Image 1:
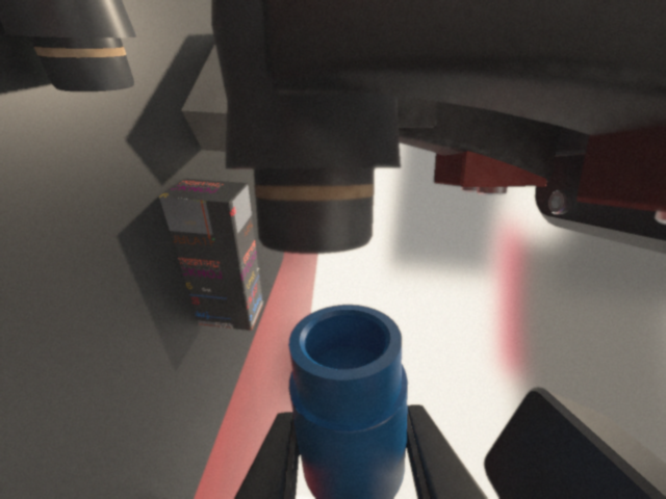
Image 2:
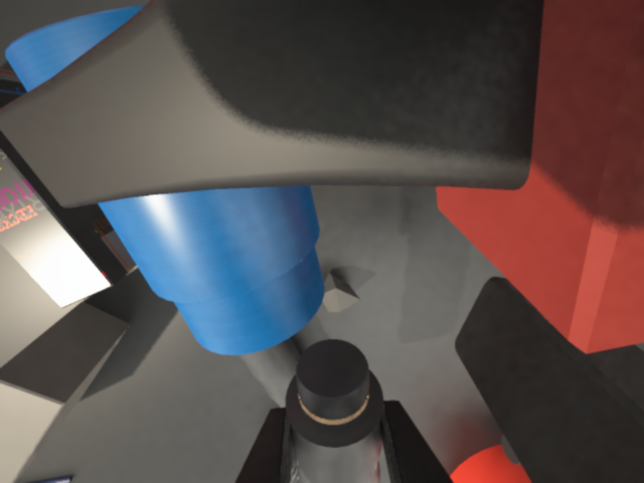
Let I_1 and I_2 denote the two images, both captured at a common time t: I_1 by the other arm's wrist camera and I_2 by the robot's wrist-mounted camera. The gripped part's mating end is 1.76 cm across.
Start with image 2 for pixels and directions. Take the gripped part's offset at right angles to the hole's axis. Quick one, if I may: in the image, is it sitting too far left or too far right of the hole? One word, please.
right

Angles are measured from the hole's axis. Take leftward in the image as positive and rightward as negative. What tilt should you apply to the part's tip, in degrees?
8°

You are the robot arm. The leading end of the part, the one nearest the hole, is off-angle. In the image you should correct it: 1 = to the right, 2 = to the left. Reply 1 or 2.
2

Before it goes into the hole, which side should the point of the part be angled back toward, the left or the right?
It should be angled back toward the left.

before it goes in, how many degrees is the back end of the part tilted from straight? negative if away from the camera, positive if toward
+2°

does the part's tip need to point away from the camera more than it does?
no

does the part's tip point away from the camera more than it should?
yes

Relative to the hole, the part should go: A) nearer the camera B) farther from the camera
A

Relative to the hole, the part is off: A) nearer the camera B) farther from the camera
B

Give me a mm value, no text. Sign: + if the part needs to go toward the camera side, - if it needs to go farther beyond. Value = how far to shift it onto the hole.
1
